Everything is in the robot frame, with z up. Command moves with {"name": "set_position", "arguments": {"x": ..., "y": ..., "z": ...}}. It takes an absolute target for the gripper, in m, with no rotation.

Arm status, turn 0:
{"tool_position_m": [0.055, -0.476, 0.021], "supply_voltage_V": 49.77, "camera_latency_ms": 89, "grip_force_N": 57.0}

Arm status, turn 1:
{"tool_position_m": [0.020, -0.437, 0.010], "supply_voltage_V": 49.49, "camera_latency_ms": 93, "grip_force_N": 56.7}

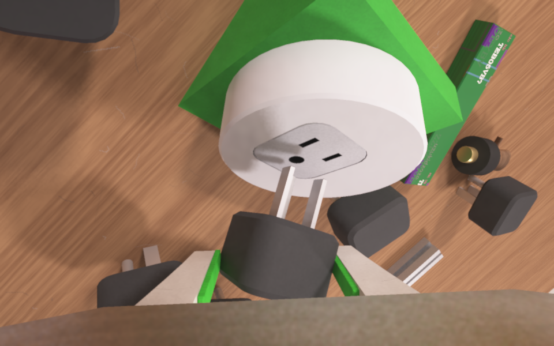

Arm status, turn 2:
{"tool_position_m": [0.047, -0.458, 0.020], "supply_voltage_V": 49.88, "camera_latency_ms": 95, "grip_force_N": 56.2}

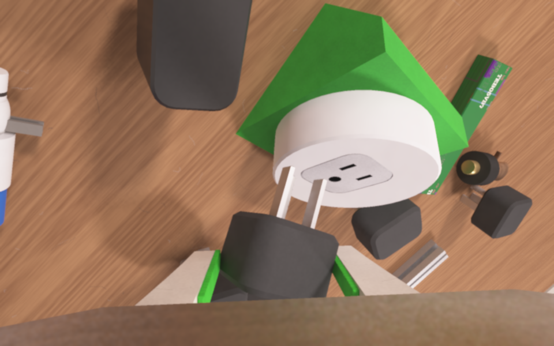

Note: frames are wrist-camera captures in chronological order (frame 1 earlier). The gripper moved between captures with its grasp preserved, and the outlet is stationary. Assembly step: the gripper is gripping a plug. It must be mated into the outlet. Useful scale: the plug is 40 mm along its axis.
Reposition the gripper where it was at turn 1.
{"name": "set_position", "arguments": {"x": 0.020, "y": -0.437, "z": 0.010}}
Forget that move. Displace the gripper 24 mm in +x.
{"name": "set_position", "arguments": {"x": 0.071, "y": -0.458, "z": 0.020}}
